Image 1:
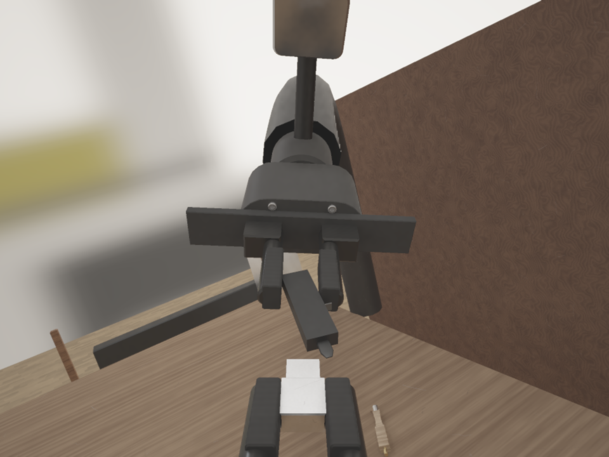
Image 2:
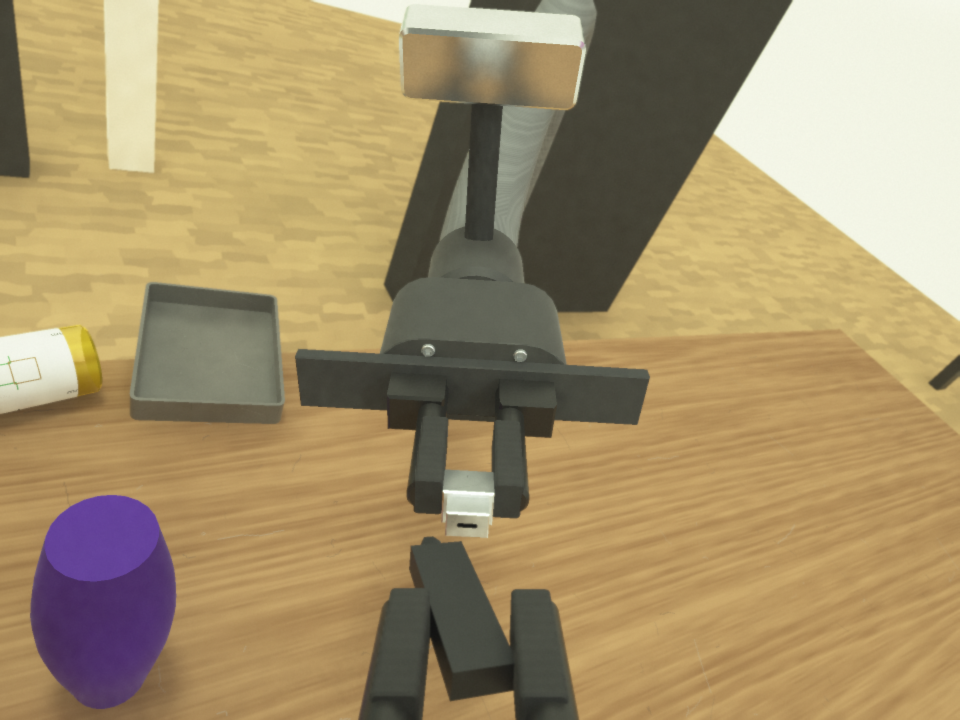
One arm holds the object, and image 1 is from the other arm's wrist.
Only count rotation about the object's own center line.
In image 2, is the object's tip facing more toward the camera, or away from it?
away
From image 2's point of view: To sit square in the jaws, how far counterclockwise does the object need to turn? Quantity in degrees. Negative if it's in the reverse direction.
+5
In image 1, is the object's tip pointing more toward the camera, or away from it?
toward
